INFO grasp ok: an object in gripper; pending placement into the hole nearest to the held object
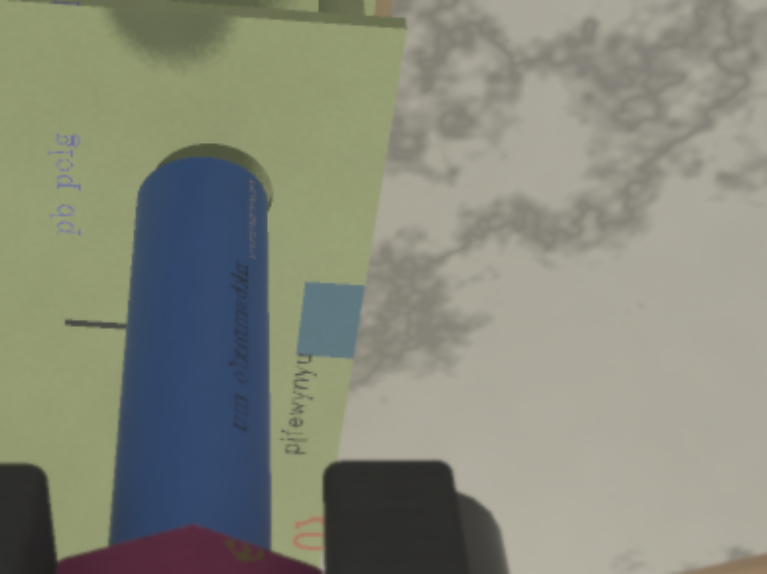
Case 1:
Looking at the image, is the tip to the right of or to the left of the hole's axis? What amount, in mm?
left, 0.8 mm

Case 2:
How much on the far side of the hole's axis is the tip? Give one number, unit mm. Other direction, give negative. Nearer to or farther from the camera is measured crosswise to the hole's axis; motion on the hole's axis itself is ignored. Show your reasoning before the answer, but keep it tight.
Tip at (202, 203), hole at (210, 193)
Gap along the axis ≈ 10.0 mm
Pushed straight in, it lands at (207, 144)
Its miss has a component of 48.3 px to the near side
Scale that way ≈ 7.4 px/mm
Offset = 48.3 / 7.4 = 6.5 mm
Final answer: -6.5

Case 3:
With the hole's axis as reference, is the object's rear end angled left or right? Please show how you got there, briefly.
Tip at (202, 203)
30 mm back along its center line: (193, 462)
If it were straight, that would be at (183, 432)
The difference has a component of 11.9 px right
At about 12.04 px/mm, that's 11.9 / 12.04 = 1.0 mm
Its rear end leans asin(1.0 / 30) = 2° that way, so its tip points left
Final answer: right

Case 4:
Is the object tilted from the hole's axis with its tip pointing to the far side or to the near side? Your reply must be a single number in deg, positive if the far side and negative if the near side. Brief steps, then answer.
If it were straight, the object would be seen about 39° from end-on
It's seen about 46° from end-on
Its rear end leans 46 - 39 = 7° to the far side, so its tip points to the near side
Final answer: -7
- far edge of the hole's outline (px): (207, 240)
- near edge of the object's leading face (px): (206, 157)
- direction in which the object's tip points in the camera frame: [0.00, -0.70, 0.71]
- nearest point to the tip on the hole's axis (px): (206, 253)
